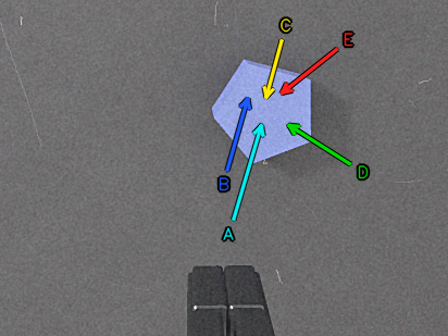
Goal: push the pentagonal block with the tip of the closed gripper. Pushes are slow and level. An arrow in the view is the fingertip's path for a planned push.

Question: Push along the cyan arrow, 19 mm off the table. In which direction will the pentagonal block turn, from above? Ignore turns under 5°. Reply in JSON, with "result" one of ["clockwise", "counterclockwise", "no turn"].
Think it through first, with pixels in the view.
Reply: The push goes from (233, 219) to (261, 125).
In the view, it goes mostly up.
The center of mass is at (263, 109).
The push's line passes through the center of mass.
Pushing up, through the center of mass, slides it with almost no turn.
Answer: {"result": "no turn"}
